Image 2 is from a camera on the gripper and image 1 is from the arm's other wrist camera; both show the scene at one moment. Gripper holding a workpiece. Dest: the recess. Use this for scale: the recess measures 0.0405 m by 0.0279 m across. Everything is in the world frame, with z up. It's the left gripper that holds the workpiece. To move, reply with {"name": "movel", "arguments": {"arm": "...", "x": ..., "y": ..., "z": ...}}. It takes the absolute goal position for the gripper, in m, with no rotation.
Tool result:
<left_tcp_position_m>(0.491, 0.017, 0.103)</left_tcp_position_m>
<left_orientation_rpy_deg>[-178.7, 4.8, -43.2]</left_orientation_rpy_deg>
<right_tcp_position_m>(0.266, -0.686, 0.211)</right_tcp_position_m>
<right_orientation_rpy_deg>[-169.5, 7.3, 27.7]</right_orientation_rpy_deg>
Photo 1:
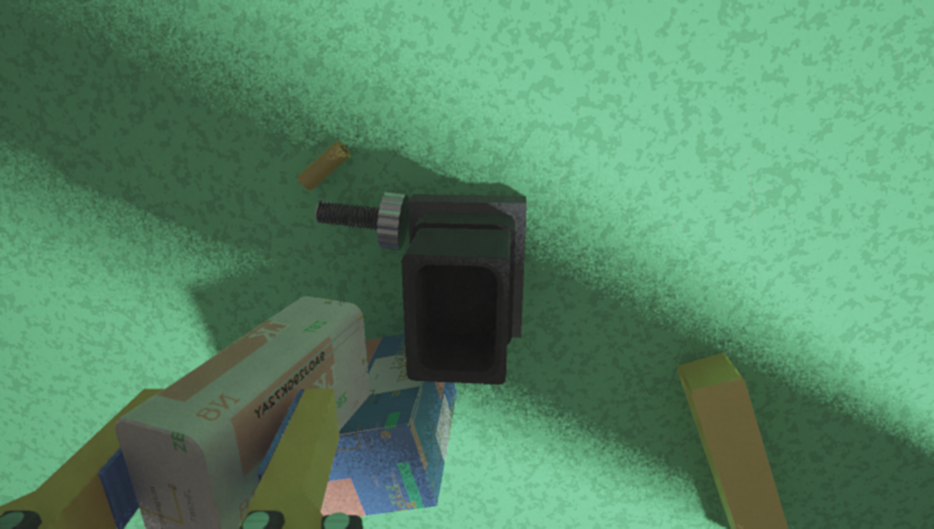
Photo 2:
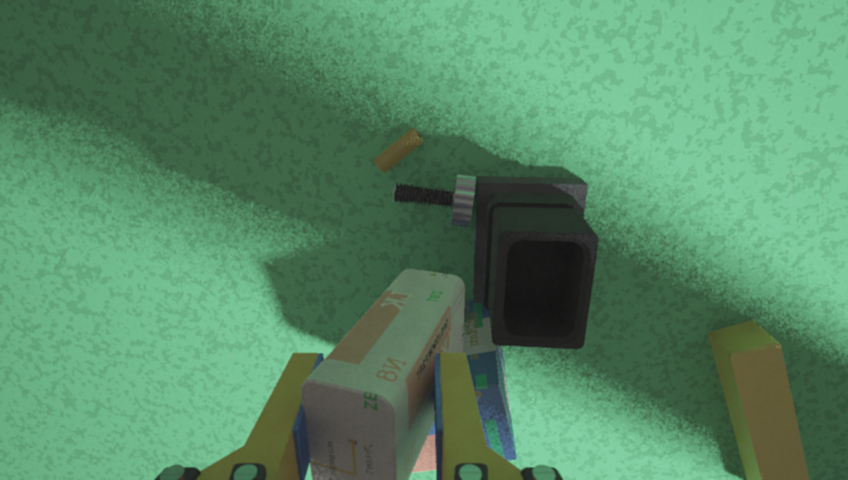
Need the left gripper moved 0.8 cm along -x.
{"name": "movel", "arguments": {"arm": "left", "x": 0.483, "y": 0.017, "z": 0.103}}
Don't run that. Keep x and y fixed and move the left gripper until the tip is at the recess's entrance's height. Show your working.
Now at (0.491, 0.017, 0.103)
Move by (0.000, 0.000, -0.005)
x: 0.491 + 0.000 = 0.491
y: 0.017 + 0.000 = 0.017
z: 0.103 - 0.005 = 0.098
Answer: {"name": "movel", "arguments": {"arm": "left", "x": 0.491, "y": 0.017, "z": 0.098}}
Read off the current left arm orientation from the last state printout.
[-178.7, 4.8, -43.2]
